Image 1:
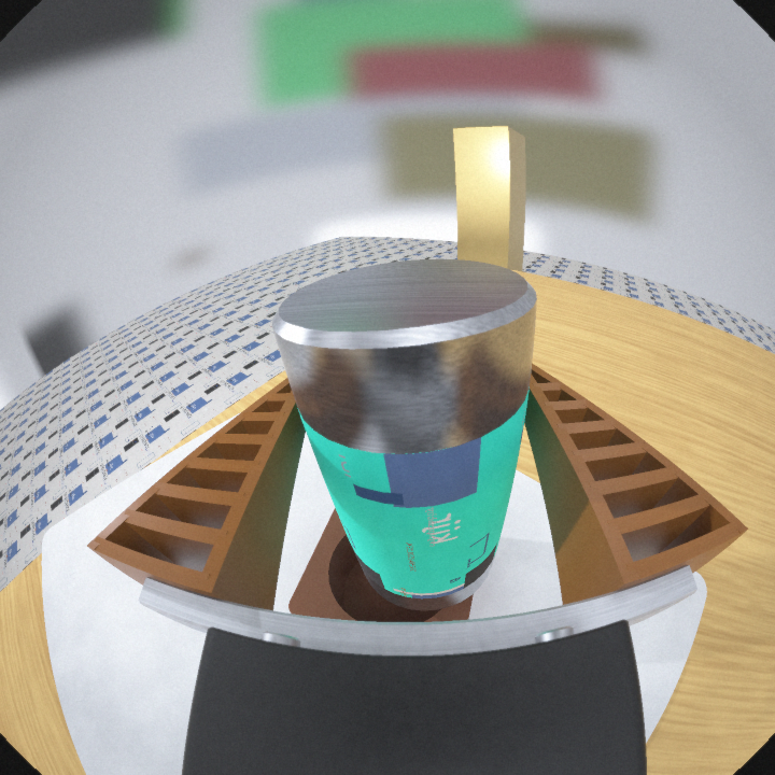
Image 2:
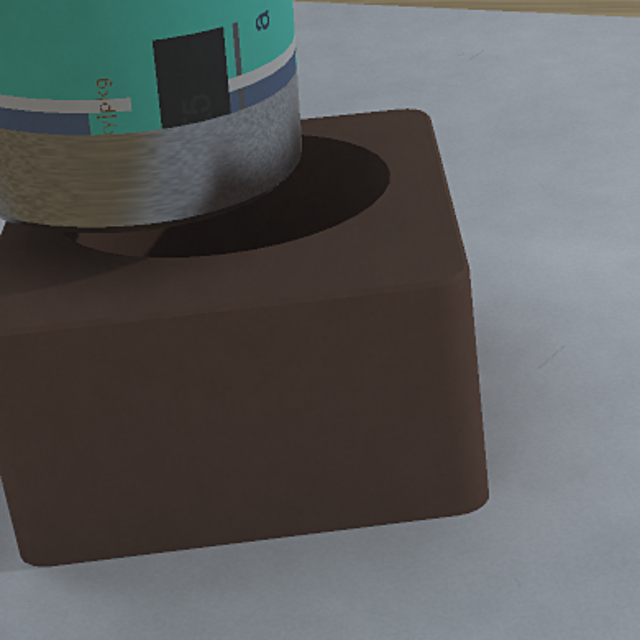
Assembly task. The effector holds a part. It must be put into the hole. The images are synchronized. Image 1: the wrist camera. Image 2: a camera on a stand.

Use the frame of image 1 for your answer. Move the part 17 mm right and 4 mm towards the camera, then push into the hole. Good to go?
Not yet. That move goes the wrong way. Swing the part's back end 2.8° right and 3.3° towards the camera, pivoting on its leading end. Move the part 17 mm left and 4 mm towards the camera. Then slide it straight in.
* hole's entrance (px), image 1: (392, 568)
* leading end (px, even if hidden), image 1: (427, 551)
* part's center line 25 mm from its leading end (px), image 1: (425, 522)
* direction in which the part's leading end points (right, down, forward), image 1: [0.13, 0.84, 0.53]
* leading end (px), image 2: (131, 167)
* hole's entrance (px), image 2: (224, 190)
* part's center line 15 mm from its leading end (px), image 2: (121, 87)
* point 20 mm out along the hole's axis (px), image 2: (207, 87)
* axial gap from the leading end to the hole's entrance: 9 mm
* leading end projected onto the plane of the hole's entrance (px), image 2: (140, 216)
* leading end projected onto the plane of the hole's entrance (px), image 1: (427, 559)
